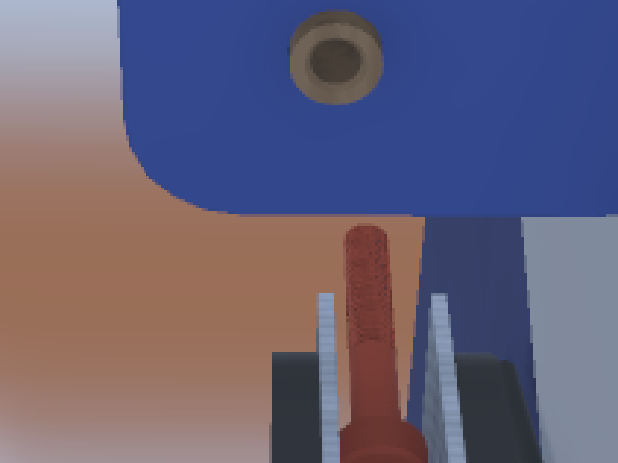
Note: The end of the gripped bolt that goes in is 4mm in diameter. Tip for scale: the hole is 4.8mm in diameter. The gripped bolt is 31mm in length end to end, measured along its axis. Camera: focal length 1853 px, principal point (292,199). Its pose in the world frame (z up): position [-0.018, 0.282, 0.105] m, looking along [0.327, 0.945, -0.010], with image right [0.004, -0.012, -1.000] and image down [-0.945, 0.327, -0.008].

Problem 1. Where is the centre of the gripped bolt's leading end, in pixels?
(365,240)

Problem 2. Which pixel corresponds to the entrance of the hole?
(336,65)

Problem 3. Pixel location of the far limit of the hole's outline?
(337,86)

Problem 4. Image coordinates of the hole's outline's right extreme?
(361,63)

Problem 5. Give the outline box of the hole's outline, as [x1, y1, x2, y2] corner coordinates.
[310, 42, 361, 86]

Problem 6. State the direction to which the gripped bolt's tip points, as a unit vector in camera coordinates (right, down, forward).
[0.00, -0.57, 0.82]

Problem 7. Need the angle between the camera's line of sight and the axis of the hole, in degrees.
30.5°

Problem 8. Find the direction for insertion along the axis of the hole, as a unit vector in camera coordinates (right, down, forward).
[0.00, -0.57, 0.82]

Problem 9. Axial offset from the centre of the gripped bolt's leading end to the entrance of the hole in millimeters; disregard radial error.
18.7 mm

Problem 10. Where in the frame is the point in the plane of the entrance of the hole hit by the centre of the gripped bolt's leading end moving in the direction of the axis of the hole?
(358,126)

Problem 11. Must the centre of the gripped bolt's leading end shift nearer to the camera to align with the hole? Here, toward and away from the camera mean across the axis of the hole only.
Yes

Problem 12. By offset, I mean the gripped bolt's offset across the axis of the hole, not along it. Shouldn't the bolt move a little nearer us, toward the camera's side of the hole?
Yes

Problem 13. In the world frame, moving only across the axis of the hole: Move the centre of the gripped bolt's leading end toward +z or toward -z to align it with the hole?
+z

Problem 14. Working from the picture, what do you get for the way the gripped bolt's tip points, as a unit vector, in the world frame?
[0.81, 0.59, 0.00]

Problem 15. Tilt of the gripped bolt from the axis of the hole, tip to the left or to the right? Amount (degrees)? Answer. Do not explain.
0.0°

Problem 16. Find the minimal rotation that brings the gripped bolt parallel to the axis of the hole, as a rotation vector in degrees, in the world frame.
[0, 0, 0]
